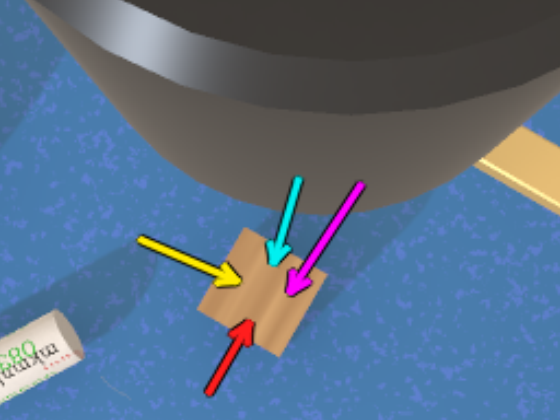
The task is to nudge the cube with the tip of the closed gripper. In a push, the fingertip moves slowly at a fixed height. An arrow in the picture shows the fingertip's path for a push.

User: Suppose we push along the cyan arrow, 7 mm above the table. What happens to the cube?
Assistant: It slides along with almost no turn.

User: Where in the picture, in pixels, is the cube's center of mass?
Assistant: (263, 293)

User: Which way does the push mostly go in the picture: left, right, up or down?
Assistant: down

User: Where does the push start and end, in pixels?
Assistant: From (298, 179) to (273, 262)
